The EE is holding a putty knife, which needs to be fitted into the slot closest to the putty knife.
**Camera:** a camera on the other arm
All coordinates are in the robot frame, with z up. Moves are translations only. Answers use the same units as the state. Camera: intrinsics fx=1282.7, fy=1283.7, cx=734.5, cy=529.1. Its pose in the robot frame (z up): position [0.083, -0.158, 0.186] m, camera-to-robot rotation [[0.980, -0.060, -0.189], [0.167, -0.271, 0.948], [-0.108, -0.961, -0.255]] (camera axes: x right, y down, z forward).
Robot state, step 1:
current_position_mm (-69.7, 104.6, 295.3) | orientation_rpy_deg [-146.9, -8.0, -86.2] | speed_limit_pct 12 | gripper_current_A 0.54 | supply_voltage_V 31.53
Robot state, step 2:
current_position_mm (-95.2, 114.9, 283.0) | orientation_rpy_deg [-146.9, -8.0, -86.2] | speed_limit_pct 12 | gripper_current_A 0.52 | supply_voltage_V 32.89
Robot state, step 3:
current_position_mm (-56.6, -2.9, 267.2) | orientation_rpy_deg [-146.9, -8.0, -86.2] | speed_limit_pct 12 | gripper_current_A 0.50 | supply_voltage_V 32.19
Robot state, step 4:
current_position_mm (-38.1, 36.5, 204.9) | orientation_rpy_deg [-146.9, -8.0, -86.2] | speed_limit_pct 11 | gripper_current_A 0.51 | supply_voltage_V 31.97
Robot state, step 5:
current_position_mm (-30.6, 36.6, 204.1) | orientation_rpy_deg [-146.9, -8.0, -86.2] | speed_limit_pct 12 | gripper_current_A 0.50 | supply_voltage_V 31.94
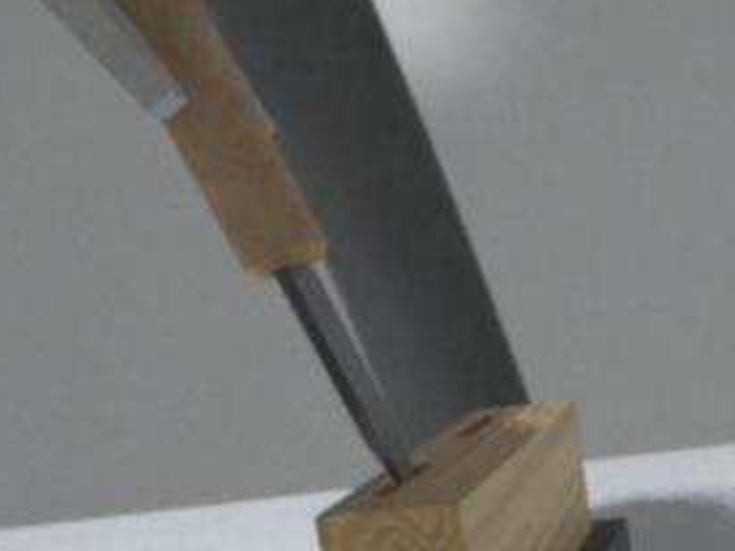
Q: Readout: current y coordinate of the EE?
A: 36.6
